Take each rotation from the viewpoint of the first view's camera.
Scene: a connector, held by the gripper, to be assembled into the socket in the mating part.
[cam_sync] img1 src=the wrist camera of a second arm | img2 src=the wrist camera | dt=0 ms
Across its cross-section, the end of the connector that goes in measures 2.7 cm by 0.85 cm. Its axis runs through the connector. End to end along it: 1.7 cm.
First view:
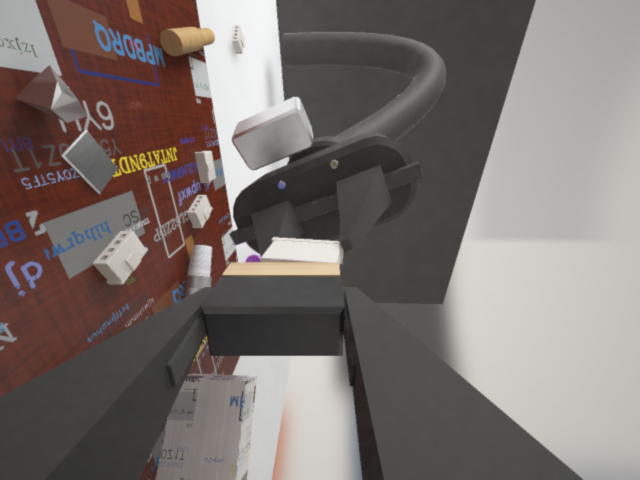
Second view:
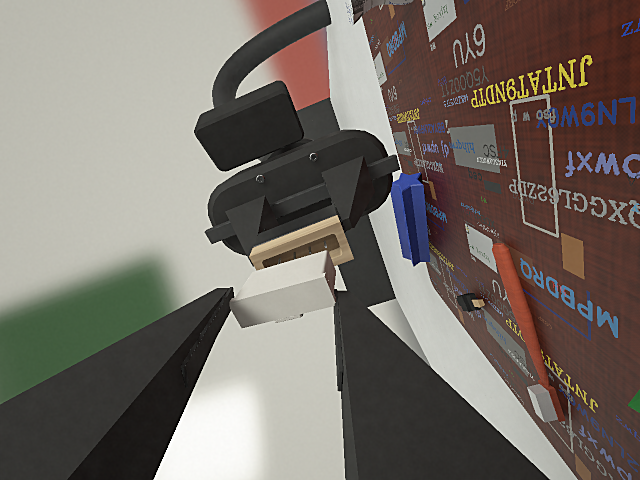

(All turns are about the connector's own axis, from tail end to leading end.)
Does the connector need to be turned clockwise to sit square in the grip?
no

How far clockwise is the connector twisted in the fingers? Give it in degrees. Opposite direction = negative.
21.3

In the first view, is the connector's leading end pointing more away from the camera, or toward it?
toward
